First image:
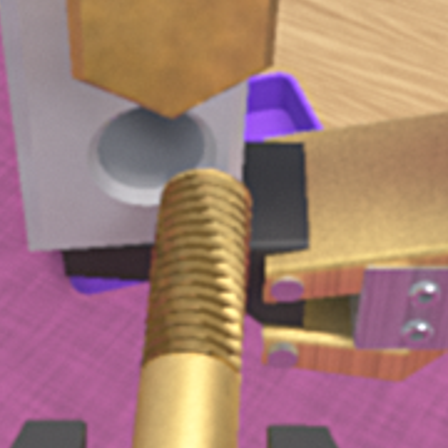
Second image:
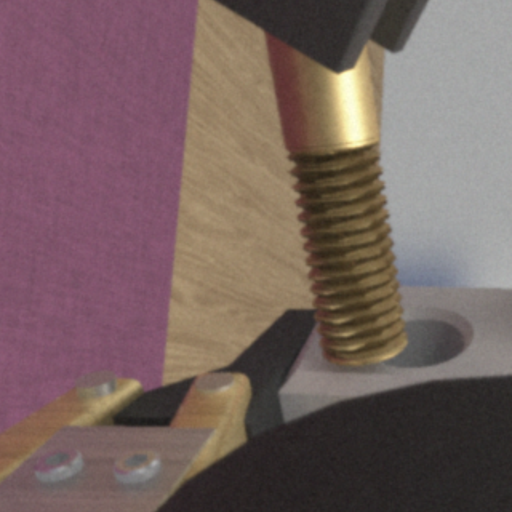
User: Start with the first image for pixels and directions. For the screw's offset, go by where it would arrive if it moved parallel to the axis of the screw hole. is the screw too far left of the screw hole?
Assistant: no
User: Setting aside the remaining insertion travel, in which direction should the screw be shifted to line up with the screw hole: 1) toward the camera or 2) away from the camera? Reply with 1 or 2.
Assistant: 1
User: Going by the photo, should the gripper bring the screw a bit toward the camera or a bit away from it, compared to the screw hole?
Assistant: A bit toward the camera, 6.8 mm.
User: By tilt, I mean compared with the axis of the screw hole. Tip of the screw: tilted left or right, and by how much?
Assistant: Right by 11°
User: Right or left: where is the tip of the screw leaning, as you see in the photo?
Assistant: right
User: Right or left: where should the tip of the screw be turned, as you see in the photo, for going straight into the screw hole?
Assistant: left
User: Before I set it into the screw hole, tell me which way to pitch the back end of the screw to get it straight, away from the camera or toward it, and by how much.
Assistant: Toward the camera by 4°
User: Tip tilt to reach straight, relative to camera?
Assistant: 4° away from the camera.
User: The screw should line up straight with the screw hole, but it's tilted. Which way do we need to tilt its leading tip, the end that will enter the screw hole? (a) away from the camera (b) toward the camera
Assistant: a
